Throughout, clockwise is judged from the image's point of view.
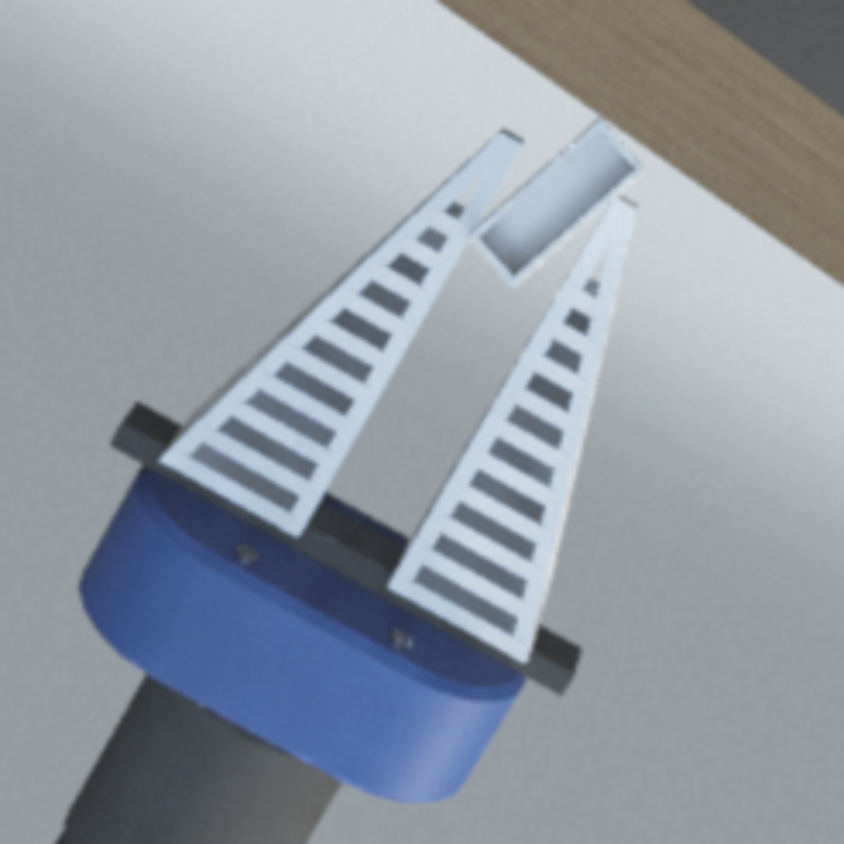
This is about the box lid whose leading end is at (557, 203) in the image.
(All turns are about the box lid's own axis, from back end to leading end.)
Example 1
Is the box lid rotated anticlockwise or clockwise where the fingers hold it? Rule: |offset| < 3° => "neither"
Clockwise
